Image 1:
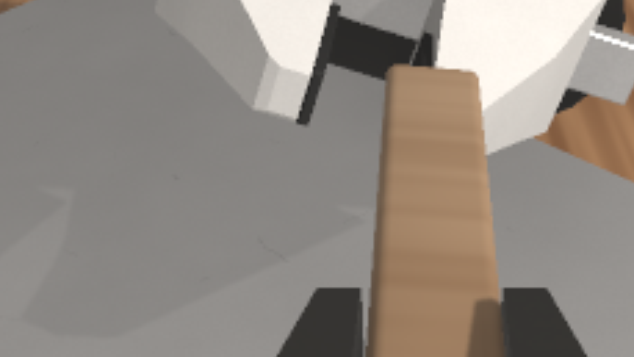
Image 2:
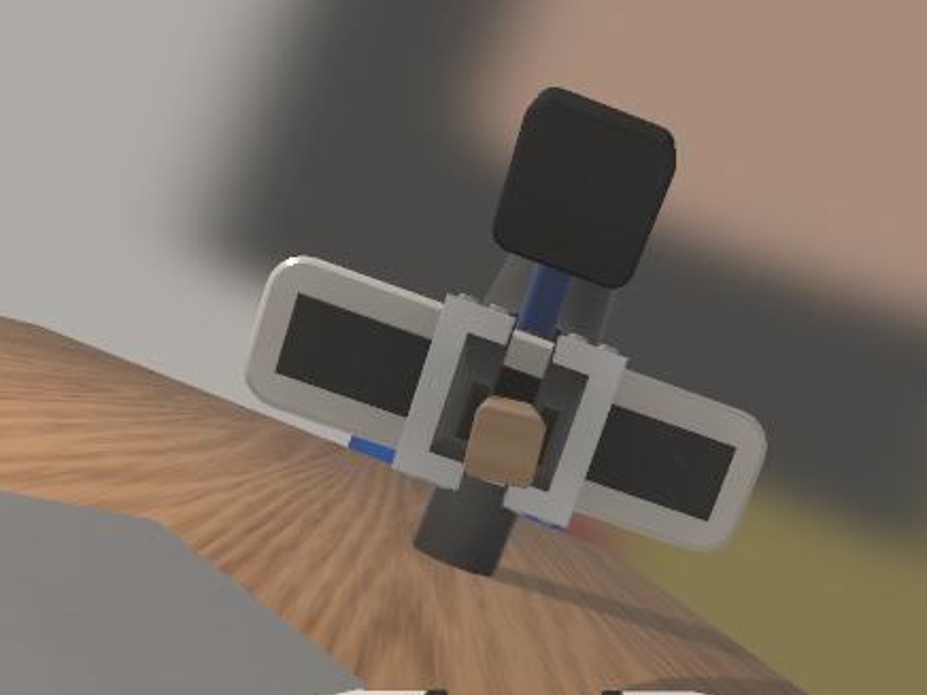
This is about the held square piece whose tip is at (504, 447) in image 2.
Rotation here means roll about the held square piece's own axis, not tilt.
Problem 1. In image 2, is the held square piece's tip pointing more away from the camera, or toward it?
toward
